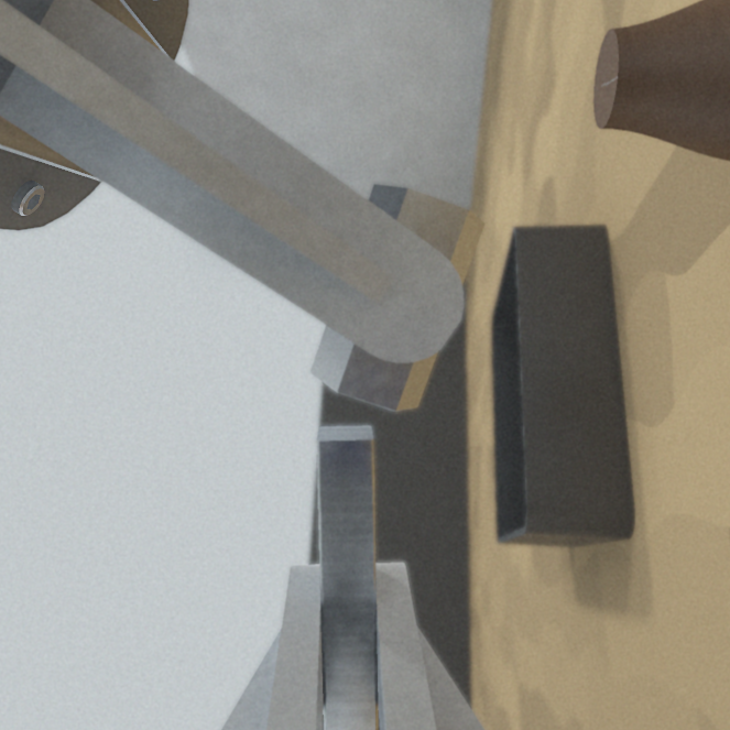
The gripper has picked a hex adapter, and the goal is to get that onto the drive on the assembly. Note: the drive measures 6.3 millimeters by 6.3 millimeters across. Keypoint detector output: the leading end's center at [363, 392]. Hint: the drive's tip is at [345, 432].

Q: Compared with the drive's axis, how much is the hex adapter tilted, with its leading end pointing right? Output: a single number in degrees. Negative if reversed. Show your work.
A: Leading end at [363, 392]
20 mm back along its center line: [421, 228]
If it were straight, that would be at [360, 218]
The difference has a component of 60.7 px right
At about 8.82 px/mm, that's 60.7 / 8.82 = 6.9 mm
Its rear end leans asin(6.9 / 20) = 20° that way, so its leading end points left
So: -20
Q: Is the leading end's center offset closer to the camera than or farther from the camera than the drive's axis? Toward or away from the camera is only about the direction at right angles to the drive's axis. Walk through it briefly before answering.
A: Leading end at [363, 392], drive at [345, 432]
Gap along the axis ≈ 4.0 mm
Pushed straight on, it lands at [363, 425]
Its miss has a component of 7.1 px farther from the camera
Scale that way ≈ 2.22 px/mm
Offset = 7.1 / 2.22 = 3.2 mm
So: farther
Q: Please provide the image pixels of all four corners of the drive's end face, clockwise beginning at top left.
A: [318, 426], [371, 425], [374, 439], [315, 440]
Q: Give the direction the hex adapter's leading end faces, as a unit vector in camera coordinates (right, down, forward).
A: [-0.33, 0.94, 0.13]
